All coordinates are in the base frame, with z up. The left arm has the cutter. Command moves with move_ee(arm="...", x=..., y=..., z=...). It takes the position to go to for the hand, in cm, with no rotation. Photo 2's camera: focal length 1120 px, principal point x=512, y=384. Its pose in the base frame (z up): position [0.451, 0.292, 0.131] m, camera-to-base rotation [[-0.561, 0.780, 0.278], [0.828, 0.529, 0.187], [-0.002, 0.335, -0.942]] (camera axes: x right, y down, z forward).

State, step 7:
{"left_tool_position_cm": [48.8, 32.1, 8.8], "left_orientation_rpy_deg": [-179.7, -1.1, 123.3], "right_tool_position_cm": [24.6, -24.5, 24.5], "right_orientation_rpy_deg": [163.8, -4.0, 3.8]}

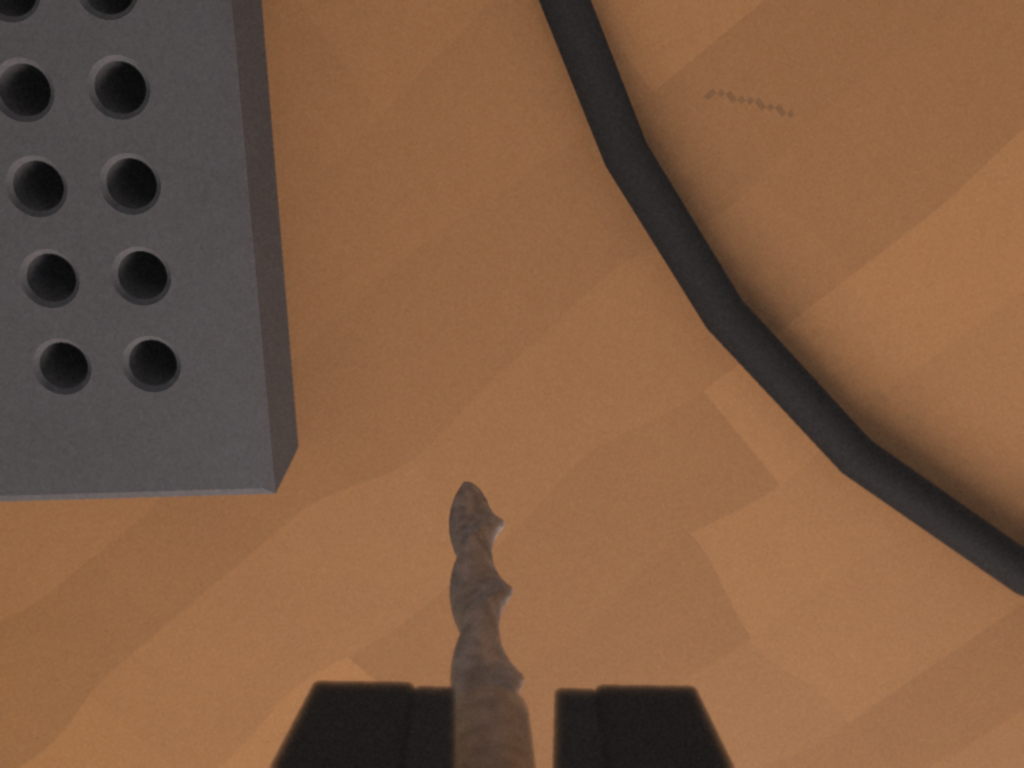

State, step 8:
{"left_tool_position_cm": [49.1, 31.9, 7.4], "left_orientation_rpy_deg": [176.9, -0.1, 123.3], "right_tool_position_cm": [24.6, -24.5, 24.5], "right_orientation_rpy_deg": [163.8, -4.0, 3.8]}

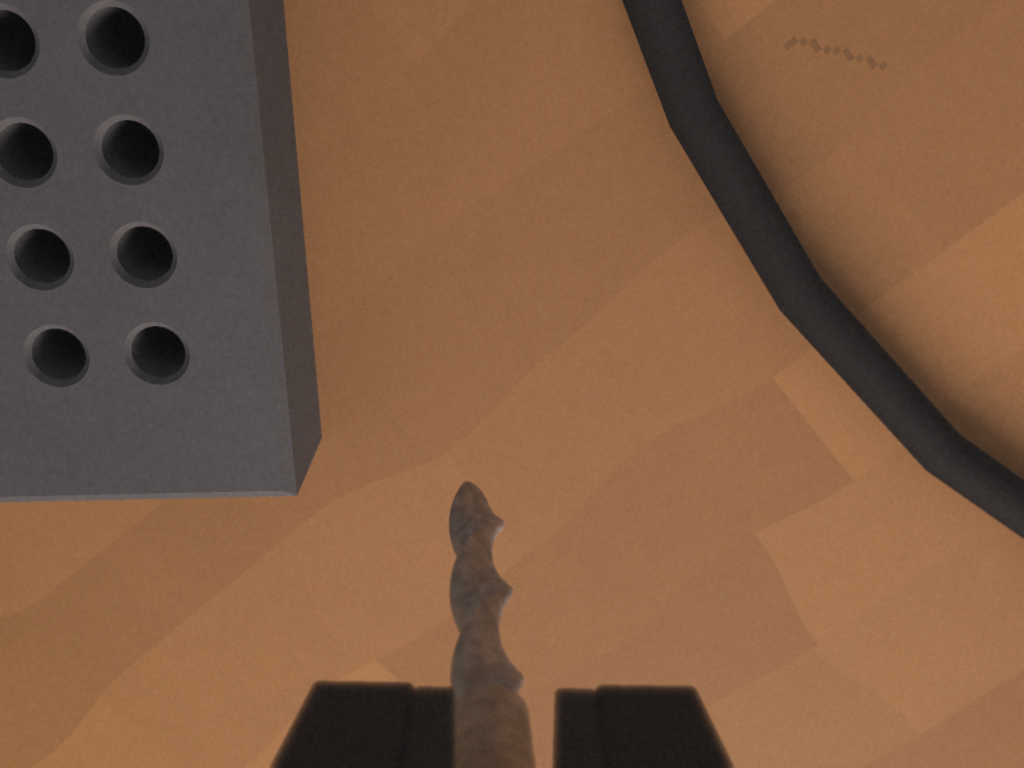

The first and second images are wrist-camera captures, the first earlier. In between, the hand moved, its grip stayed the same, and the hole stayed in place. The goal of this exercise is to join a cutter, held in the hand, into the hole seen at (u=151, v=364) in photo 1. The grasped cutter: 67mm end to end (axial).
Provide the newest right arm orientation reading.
[163.8, -4.0, 3.8]
